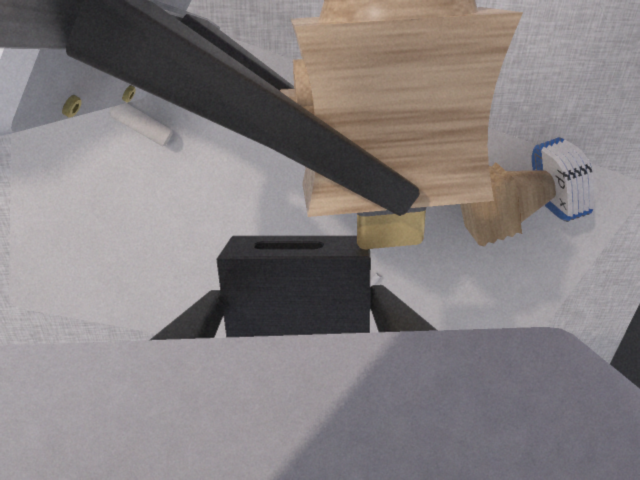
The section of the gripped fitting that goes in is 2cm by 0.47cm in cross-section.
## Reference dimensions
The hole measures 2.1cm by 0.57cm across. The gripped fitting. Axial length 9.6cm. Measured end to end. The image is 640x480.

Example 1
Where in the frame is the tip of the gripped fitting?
(390, 243)

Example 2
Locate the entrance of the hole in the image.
(288, 245)

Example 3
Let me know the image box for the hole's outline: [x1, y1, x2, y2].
[254, 241, 322, 248]

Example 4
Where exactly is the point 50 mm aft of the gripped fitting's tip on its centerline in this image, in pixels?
(396, 65)

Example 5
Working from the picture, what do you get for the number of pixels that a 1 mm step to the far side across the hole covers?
1.3

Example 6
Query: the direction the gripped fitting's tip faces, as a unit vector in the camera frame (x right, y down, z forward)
[0.05, 0.87, 0.50]

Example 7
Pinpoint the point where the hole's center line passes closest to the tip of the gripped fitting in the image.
(288, 243)

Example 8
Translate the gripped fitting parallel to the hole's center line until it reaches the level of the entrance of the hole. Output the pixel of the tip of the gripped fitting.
(390, 245)

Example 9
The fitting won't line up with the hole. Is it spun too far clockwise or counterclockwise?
It's spun 9° too far counterclockwise.

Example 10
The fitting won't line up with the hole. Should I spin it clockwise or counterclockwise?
Spin it 9° clockwise.

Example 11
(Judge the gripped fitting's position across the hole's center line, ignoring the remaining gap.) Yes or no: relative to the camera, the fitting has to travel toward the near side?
No

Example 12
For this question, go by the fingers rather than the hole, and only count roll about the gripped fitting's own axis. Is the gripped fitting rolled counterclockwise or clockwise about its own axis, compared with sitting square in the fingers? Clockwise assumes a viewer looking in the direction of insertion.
Counterclockwise

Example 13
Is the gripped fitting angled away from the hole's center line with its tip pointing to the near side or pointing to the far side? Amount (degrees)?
Far side, 8°

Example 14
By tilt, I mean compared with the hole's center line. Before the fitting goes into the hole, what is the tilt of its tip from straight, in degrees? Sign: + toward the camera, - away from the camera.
-8°
